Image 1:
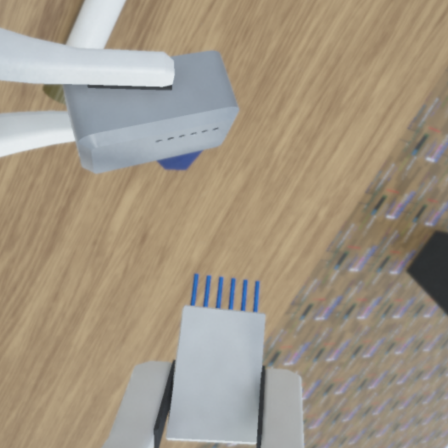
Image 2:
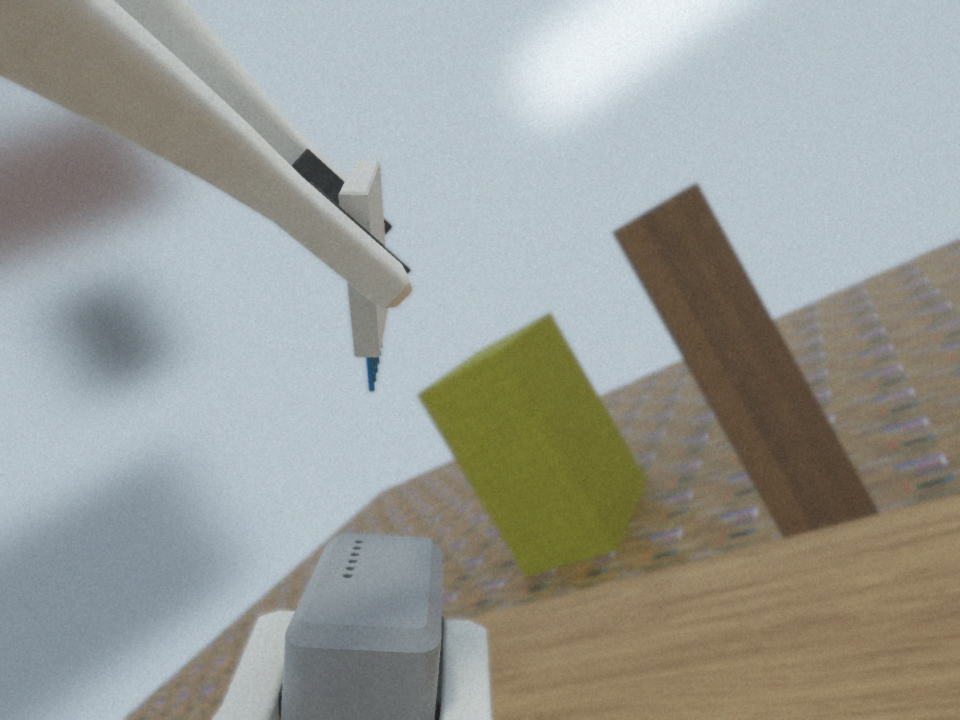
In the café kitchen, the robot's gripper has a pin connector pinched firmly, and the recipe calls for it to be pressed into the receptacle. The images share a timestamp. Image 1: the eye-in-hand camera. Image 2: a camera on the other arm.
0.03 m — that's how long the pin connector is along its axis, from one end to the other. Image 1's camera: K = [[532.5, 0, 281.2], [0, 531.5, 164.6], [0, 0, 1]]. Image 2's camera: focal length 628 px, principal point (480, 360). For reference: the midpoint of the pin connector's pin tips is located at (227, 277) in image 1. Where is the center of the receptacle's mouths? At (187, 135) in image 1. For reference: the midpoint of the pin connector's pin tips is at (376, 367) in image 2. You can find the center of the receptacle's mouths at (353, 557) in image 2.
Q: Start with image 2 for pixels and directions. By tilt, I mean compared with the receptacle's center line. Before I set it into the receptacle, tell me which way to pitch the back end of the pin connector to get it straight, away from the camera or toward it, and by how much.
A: Away from the camera by 24°
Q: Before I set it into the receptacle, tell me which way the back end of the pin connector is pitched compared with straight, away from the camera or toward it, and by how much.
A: Toward the camera by 24°
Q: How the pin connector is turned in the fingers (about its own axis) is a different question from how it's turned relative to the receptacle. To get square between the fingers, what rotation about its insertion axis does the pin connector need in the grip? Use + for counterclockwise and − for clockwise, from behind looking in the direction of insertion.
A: 12°
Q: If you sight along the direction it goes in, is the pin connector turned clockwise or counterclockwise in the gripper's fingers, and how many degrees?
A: Clockwise, 12 degrees
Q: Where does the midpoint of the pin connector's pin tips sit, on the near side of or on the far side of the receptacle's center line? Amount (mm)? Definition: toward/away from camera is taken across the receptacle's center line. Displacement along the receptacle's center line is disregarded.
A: near side, 0.8 mm
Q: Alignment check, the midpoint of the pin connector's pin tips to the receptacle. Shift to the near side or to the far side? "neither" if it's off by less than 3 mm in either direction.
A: neither
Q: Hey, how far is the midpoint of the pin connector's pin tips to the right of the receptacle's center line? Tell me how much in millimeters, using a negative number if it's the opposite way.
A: 1.5
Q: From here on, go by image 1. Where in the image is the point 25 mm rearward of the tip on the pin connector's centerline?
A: (214, 411)
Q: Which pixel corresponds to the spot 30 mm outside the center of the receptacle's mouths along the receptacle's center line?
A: (229, 268)
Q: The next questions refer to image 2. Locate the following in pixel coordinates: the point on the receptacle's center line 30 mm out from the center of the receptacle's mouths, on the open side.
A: (365, 376)
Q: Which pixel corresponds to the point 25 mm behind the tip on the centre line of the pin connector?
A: (363, 211)
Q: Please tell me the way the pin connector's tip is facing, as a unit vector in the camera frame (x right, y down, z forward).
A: [-0.02, 0.86, 0.52]
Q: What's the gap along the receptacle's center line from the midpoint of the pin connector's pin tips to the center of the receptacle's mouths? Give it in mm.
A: 31.6 mm
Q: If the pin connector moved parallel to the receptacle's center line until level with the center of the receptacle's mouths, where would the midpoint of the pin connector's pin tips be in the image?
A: (363, 559)
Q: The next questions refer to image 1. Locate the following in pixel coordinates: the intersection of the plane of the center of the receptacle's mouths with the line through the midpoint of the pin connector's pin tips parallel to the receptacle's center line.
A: (184, 138)
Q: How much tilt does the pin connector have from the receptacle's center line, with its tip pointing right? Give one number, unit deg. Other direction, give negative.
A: 22
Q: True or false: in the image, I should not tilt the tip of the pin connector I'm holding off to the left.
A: False
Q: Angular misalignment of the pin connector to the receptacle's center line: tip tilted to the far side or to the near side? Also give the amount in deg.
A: far side, 11 degrees
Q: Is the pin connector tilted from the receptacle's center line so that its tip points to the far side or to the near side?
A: far side
